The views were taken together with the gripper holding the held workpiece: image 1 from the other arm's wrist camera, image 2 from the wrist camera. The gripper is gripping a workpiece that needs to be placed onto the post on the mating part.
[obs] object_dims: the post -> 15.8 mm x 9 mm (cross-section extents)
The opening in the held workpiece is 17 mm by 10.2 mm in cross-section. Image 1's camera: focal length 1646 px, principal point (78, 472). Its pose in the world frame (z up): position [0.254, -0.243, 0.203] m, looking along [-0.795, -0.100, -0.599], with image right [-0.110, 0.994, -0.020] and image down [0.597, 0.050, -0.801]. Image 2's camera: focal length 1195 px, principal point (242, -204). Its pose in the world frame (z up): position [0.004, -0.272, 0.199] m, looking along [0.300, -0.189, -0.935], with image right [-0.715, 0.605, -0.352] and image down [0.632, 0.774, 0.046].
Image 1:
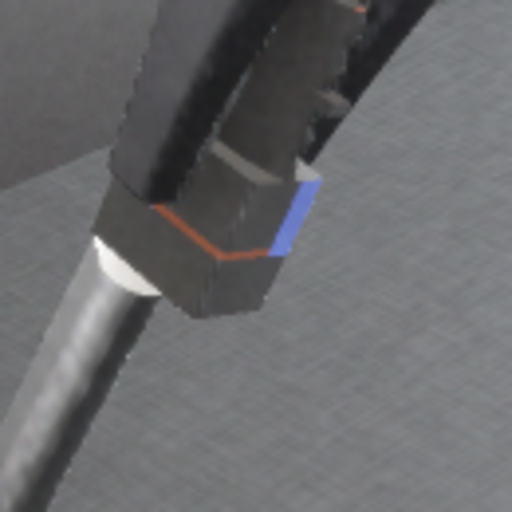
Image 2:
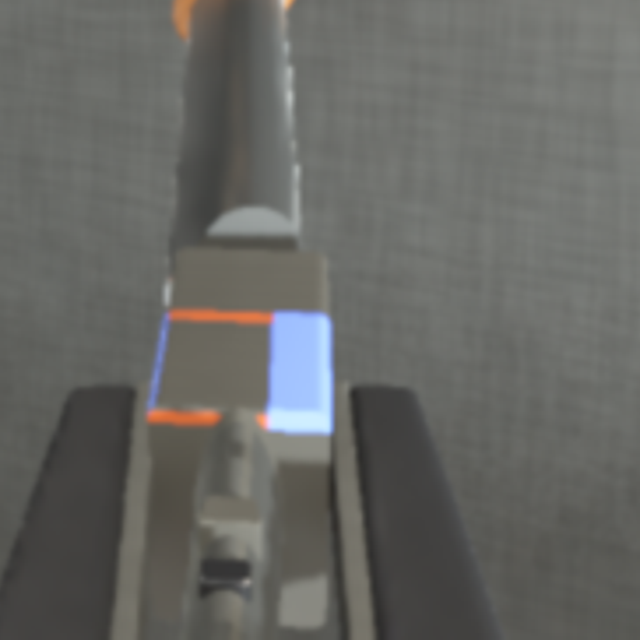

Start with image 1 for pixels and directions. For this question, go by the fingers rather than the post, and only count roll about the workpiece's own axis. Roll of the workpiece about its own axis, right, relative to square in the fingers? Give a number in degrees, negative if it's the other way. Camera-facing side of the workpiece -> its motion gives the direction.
-0.1
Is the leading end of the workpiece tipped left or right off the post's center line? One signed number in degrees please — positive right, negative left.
4.0
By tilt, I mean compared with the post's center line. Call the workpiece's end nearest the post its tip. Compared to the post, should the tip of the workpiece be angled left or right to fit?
Left.
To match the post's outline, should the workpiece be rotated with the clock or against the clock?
with
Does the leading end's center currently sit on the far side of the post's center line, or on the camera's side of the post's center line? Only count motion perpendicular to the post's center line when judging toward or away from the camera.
Camera's side
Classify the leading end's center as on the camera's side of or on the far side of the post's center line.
Camera's side
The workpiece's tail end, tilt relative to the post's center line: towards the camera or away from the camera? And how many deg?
Towards, 1.1°
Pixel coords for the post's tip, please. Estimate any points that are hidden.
(129, 262)
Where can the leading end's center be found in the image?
(174, 271)
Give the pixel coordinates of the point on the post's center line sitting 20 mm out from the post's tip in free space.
(197, 129)
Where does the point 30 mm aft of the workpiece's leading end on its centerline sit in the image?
(268, 58)
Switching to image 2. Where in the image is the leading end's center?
(251, 343)
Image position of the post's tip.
(232, 273)
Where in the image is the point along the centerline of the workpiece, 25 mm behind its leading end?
(234, 584)
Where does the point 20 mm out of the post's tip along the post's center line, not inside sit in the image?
(230, 449)
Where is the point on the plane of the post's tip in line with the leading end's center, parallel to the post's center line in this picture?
(250, 323)
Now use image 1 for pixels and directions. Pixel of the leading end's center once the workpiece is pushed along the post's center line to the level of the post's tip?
(165, 288)
